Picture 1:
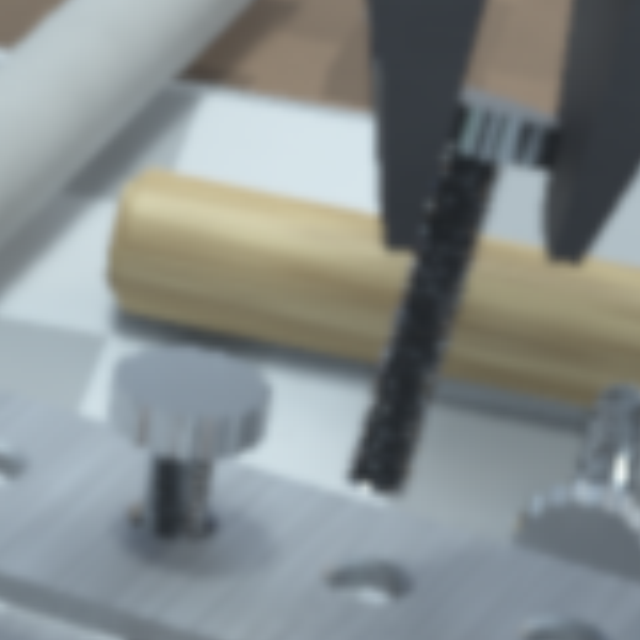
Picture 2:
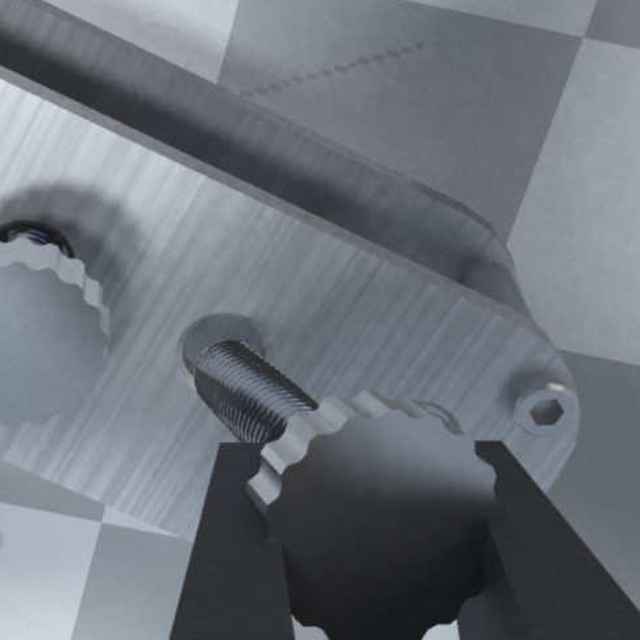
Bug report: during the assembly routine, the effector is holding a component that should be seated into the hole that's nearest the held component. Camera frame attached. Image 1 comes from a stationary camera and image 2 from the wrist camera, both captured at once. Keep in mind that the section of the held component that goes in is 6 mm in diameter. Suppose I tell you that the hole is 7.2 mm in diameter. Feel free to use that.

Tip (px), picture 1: (373, 489)
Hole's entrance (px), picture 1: (367, 578)
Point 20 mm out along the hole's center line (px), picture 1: (396, 377)
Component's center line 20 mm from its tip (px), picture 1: (438, 274)
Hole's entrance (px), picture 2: (224, 355)
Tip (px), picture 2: (227, 373)
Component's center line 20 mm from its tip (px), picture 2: (301, 447)
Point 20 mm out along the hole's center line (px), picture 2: (238, 490)
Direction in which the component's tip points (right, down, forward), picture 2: [-0.13, -0.16, 0.98]
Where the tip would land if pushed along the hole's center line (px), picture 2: (222, 328)
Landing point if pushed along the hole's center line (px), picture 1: (362, 564)
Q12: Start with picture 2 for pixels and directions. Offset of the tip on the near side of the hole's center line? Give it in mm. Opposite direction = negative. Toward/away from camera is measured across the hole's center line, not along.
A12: +2.6
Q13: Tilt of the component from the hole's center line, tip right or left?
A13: Left
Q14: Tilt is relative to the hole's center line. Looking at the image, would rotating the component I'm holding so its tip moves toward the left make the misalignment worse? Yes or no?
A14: Yes
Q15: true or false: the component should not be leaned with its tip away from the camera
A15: true
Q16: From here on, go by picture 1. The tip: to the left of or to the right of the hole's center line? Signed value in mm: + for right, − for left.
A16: -0.6
